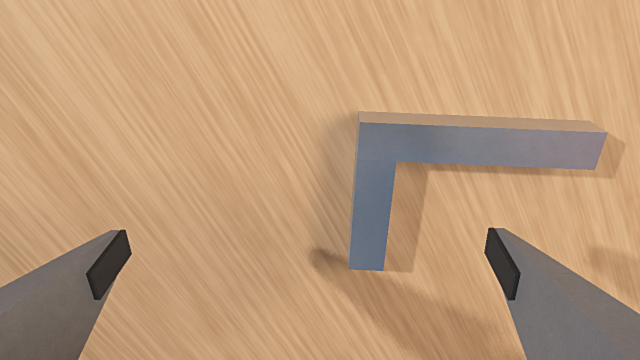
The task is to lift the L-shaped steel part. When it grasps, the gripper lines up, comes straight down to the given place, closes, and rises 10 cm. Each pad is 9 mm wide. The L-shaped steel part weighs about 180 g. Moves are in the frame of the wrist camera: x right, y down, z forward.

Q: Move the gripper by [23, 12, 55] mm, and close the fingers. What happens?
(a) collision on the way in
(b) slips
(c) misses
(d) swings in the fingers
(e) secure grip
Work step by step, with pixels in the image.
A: Open fingertips: [238, 252] and [492, 251]
Their height above the table: 4 mm
Way in: clear.
The fingers overlap it by 8 mm from their tips.
Width at the pads: 14 mm
Once gripped, the pads press on it head-on.
Weight: about 180 g
Center of mass: [434, 167], 47 mm horizontally from the middle of where it's gripped
The pads can hold that.
Answer: e
